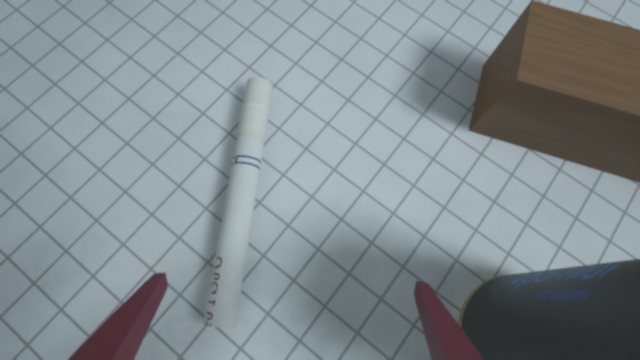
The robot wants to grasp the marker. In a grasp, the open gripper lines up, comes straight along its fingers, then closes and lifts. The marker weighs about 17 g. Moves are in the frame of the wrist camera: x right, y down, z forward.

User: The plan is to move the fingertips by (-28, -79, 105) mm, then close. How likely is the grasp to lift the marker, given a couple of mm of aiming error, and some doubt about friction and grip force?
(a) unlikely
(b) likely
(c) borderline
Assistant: b

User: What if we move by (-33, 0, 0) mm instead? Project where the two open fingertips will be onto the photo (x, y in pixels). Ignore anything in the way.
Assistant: (62, 279) and (312, 287)

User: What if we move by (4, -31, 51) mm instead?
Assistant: (222, 181) and (395, 188)

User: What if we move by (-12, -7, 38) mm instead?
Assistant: (176, 238) and (364, 245)
